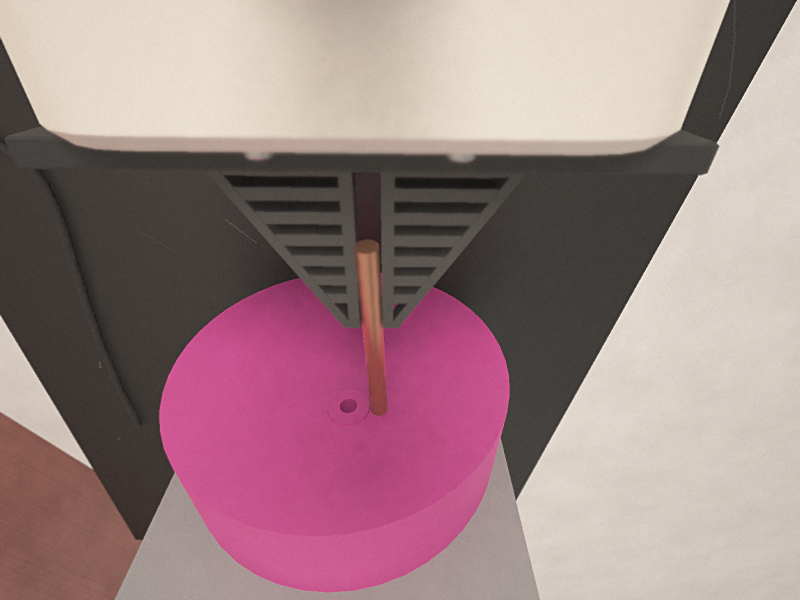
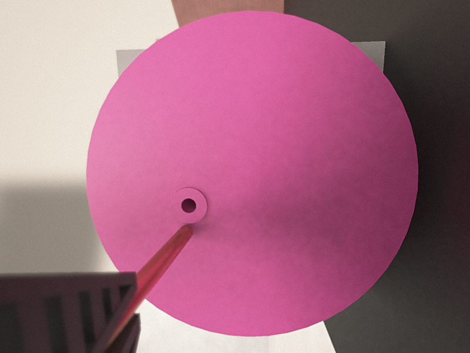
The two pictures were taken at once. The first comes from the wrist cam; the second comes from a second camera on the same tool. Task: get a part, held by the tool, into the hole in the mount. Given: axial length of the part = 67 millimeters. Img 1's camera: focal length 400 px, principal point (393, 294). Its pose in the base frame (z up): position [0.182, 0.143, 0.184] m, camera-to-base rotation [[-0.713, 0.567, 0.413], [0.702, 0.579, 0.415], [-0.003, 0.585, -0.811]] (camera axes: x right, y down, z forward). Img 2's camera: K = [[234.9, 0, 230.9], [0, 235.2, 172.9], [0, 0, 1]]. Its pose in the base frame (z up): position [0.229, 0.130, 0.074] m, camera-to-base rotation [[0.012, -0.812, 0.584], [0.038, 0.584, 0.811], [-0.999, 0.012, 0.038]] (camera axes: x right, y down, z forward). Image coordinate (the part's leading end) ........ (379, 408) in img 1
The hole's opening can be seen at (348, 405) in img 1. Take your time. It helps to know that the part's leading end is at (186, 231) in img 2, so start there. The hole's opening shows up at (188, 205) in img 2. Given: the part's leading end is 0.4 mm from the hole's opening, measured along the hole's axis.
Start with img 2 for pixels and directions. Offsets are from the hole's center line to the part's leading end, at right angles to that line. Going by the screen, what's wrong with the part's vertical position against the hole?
It's low
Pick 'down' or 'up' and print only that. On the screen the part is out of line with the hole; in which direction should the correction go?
up
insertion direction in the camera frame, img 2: [0.04, -0.15, 0.99]
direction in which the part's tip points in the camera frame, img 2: [0.13, -0.14, 0.98]
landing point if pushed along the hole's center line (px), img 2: (186, 231)
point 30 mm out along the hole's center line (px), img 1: (342, 341)
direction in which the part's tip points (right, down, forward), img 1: [0.02, 0.75, 0.66]
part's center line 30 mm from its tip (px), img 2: (151, 273)
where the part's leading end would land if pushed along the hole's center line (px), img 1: (379, 409)
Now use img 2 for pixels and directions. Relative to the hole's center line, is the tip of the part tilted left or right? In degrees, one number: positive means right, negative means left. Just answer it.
6
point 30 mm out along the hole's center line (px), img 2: (164, 238)
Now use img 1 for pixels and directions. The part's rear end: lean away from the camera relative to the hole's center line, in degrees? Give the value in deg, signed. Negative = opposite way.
-5
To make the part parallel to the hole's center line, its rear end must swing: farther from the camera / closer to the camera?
farther
